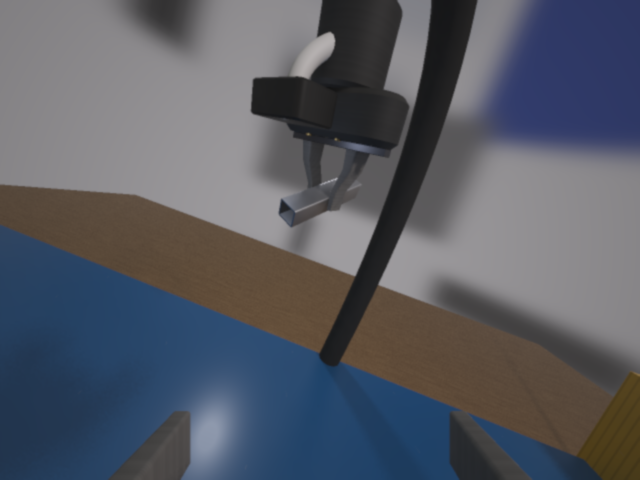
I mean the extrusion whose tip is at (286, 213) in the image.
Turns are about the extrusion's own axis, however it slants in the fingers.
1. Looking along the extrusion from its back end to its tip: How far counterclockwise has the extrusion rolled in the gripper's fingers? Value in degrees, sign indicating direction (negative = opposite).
21
